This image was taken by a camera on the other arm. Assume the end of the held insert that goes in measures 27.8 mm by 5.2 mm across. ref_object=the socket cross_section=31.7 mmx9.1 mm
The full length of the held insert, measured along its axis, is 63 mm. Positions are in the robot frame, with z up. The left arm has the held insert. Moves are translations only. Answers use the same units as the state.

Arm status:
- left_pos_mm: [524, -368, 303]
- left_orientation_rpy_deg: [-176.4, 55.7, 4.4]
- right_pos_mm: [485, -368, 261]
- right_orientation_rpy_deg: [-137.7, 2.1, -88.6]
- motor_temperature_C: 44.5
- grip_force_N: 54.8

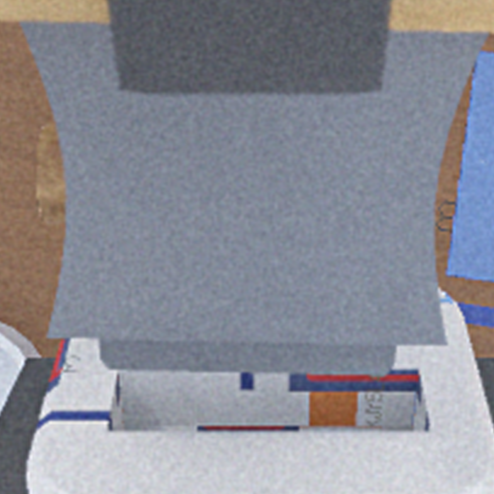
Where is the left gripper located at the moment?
[524, -368, 303]

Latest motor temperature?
44.5 C
